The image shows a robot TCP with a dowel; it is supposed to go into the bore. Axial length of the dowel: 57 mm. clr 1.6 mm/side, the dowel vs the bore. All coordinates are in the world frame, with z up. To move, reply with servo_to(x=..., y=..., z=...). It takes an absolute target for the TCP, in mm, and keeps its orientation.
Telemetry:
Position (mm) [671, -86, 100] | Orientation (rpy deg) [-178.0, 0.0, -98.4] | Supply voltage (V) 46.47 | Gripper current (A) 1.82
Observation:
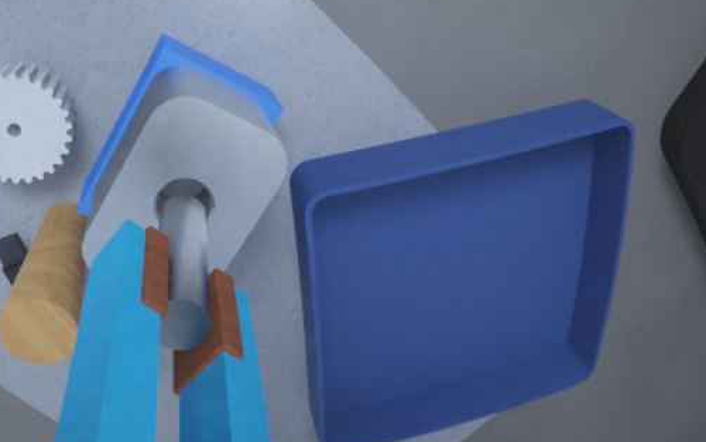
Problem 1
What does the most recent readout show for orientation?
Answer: [-178.0, 0.0, -98.4]
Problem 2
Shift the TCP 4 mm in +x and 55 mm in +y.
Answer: servo_to(x=675, y=-31, z=100)
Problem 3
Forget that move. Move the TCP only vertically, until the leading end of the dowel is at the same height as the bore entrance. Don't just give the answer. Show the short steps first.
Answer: Now at [671, -86, 100]
Move by [0, 0, -4]
x: 671 + 0 = 671
y: -86 + 0 = -86
z: 100 - 4 = 96
=> servo_to(x=671, y=-86, z=96)
